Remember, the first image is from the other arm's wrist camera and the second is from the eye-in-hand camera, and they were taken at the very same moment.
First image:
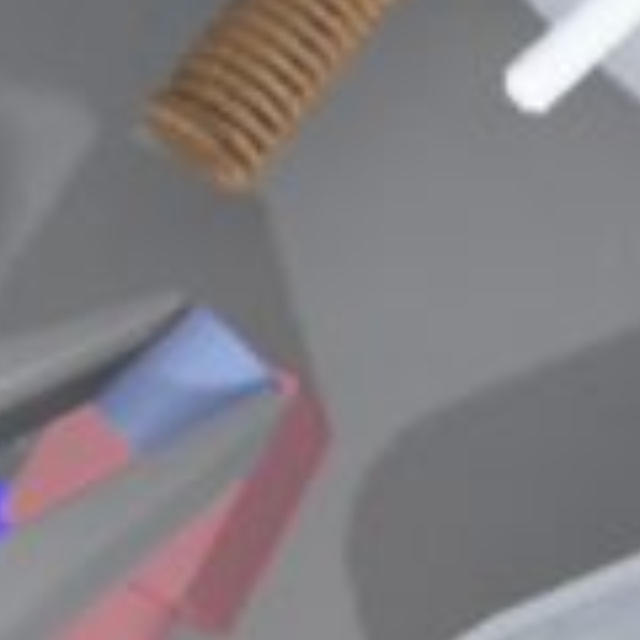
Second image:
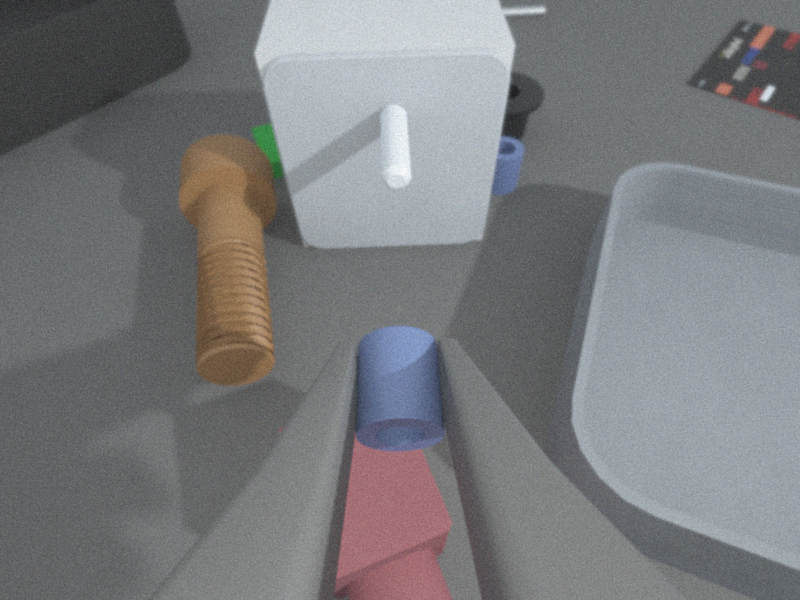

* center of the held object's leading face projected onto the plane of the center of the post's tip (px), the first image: (511, 94)
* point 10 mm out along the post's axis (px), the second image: (397, 210)
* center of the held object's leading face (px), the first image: (241, 346)

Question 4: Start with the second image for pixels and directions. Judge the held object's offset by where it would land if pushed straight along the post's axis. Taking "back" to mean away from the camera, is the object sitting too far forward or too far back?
too far back
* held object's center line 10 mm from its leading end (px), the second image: (399, 398)
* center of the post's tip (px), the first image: (517, 97)
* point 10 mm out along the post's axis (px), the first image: (460, 151)
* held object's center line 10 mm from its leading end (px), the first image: (176, 407)
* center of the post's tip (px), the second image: (396, 181)
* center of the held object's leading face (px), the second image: (397, 346)
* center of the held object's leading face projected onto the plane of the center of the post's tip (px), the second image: (391, 184)

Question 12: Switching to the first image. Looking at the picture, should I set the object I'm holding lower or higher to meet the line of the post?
lower

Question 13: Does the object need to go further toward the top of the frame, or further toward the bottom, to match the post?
Further toward the bottom
